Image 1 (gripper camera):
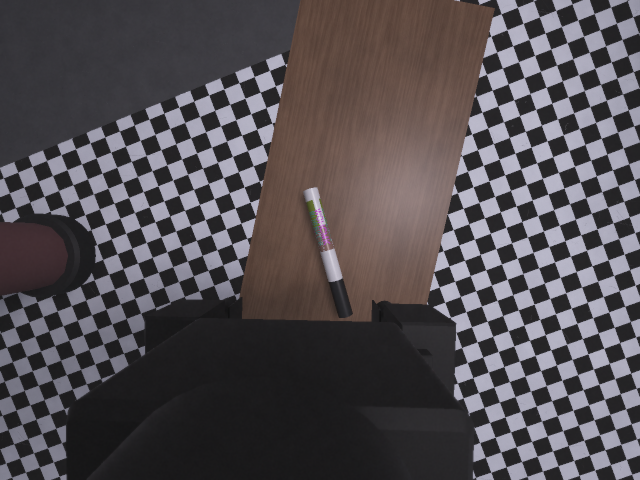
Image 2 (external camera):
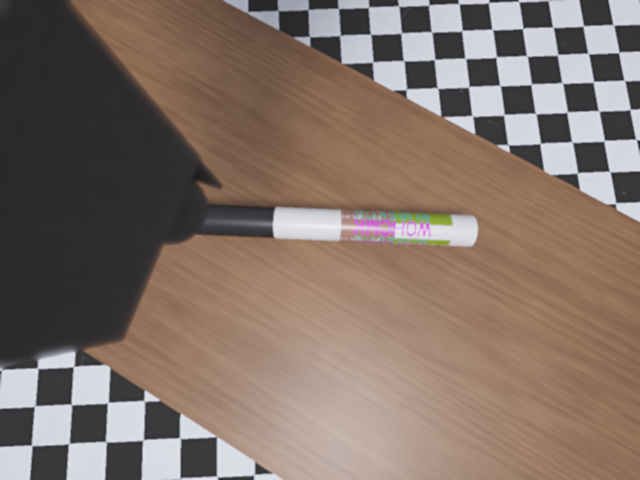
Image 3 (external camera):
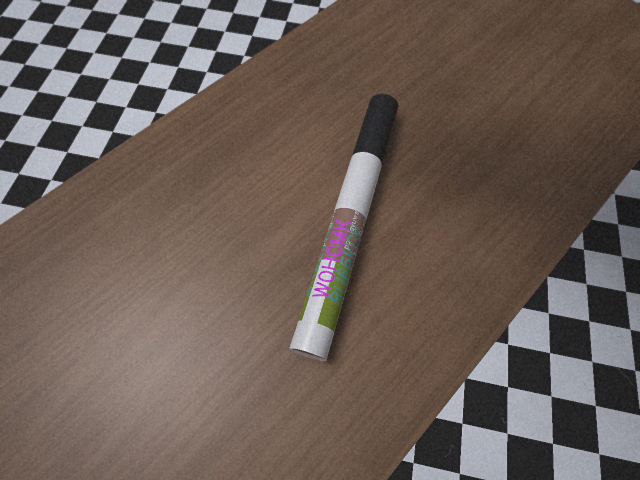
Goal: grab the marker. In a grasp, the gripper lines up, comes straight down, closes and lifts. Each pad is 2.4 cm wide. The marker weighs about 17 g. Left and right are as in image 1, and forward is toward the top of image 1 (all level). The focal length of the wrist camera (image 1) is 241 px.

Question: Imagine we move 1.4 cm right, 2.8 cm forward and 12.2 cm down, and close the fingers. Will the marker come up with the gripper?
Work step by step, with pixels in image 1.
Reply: Open fingertips: (293, 253) and (363, 254)
Their height above the table: 0.5 cm
Way in: clear.
The fingers overlap it by 1.1 cm from their tips.
Width at the pads: 2.3 cm
Once gripped, the pads press on it head-on.
Weight: about 17 g
Center of mass: (328, 253), 0.1 cm horizontally from the middle of where it's gripped
The pads can hold that.
Answer: Yes.

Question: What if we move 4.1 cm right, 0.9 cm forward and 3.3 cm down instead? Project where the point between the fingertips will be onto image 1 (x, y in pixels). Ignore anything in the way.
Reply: (367, 290)

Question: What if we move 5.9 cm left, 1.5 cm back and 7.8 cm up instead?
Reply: (69, 470)
